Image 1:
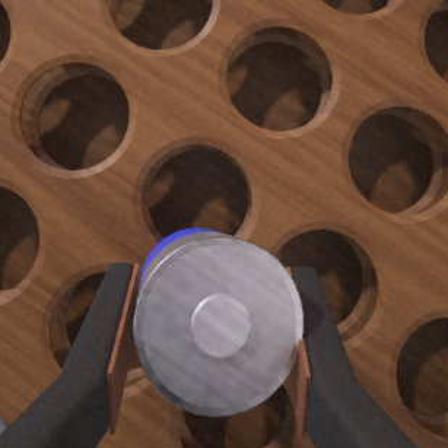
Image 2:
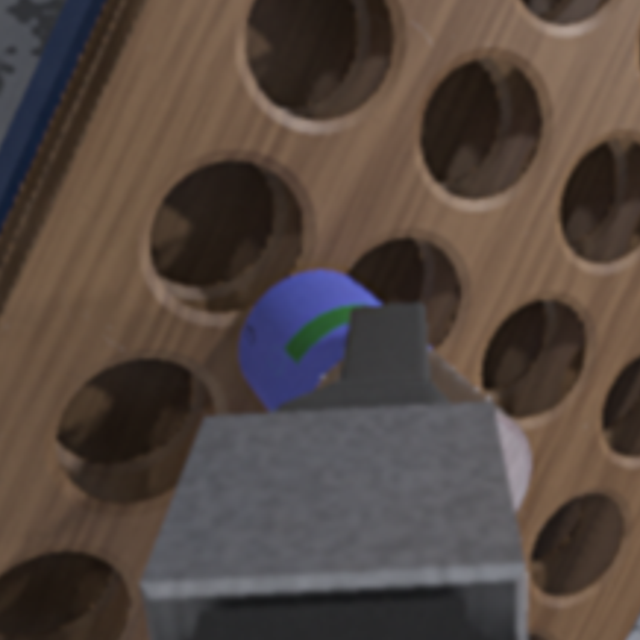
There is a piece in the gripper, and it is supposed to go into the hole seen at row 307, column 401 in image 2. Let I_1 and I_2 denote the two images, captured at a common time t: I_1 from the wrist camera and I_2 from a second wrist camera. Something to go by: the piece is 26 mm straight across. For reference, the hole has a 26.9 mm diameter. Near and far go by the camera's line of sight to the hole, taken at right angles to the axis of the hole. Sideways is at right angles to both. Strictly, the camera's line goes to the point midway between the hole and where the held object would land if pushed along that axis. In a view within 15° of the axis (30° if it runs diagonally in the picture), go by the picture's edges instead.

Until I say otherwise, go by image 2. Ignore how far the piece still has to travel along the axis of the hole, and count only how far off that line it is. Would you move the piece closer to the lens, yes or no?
No
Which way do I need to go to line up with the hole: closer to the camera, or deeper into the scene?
Deeper into the scene.
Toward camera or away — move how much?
12.6 mm away from the camera.
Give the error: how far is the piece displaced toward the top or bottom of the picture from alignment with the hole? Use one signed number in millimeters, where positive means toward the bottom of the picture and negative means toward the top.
+14.9 mm
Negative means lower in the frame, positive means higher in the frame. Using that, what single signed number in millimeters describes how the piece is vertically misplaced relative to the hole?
-14.9 mm
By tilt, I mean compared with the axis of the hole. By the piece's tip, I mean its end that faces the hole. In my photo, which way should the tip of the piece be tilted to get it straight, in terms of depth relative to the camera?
Away from the camera
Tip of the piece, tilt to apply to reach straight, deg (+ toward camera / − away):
-6°
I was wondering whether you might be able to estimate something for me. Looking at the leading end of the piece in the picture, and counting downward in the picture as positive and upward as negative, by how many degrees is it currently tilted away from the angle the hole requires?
-3°
